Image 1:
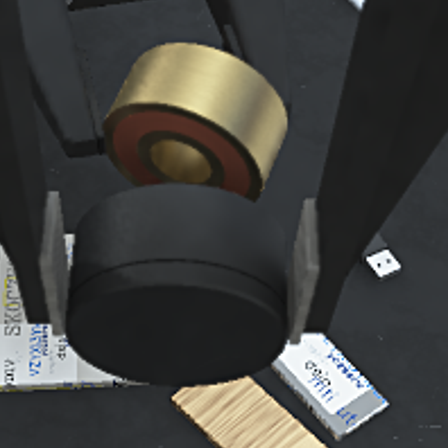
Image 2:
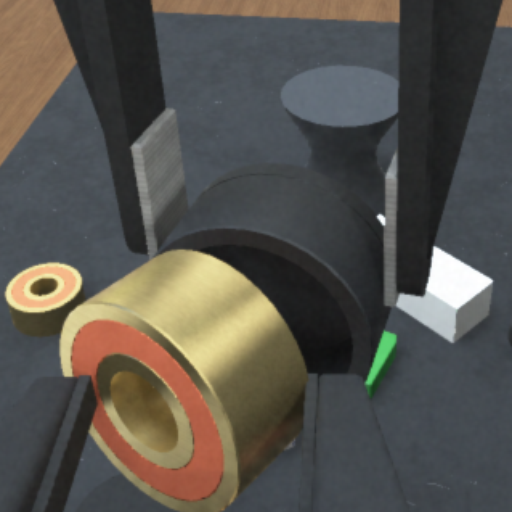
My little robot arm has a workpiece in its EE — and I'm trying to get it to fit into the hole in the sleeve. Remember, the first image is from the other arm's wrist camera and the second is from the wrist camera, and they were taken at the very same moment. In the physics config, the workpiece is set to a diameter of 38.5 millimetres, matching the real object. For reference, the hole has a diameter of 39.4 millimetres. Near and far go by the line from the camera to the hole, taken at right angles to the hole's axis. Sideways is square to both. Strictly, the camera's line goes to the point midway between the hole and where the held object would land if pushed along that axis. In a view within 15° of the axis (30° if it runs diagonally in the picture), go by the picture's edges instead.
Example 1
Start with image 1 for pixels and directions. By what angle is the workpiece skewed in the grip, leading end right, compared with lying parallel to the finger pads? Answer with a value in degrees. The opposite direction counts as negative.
-34
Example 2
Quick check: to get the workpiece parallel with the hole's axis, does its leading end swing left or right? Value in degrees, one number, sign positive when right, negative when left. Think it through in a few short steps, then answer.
Leading end at (180, 162)
10 mm back along its center line: (196, 129)
If it were straight, that would be at (181, 128)
The difference has a component of 14.4 px right
At about 4.39 px/mm, that's 14.4 / 4.39 = 3.3 mm
Its back end leans asin(3.3 / 10) = 19° that way, so its leading end points left
Final answer: 19
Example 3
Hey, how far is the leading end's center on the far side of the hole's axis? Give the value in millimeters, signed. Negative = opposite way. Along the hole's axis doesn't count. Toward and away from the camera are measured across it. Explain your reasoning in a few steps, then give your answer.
Image 1: leading end at (180, 162), hole at (179, 246)
Image 2: leading end at (218, 351), hole at (252, 330)
Let g be the gap along the axis, d the offset away from image 1's camera, and s the offset to the right in image 1
s ≈ -0.4 mm
In image 1 it looks 18.8 mm out along the axis: 0.83 g - 0.55 d = 18.8
In image 2 it looks 5.7 mm out along the axis: 0.71 g + 0.64 d + 0.3 s = 5.7
Solving: g = 16.5 mm, d = -9.2 mm
Final answer: -9.2
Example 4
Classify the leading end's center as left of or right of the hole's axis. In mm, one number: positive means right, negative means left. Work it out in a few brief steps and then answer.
Leading end at (180, 162), hole at (179, 246)
Gap along the axis ≈ 16.5 mm
Pushed straight in, it lands at (178, 222)
Its miss has a component of 1.9 px left
Scale that way ≈ 4.56 px/mm
Offset = 1.9 / 4.56 = 0.4 mm
Final answer: -0.4
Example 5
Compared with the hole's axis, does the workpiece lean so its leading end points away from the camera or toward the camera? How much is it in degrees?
away, 3°
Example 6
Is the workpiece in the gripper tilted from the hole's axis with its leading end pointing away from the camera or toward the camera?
away
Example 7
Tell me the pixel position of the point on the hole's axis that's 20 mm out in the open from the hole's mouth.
(181, 175)
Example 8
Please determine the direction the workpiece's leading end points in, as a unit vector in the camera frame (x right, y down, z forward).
[-0.38, 0.83, -0.40]
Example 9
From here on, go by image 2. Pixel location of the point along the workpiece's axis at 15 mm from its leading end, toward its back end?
(155, 403)
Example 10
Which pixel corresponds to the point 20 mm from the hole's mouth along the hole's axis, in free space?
(213, 406)
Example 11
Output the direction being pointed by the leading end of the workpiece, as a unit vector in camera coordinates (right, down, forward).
[0.56, -0.38, 0.74]
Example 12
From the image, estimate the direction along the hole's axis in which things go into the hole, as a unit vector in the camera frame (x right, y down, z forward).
[0.26, -0.49, 0.83]
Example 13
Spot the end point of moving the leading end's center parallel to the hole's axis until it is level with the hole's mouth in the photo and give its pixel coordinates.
(251, 292)
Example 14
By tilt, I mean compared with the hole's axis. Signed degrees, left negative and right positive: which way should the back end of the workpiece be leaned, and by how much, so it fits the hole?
+19°
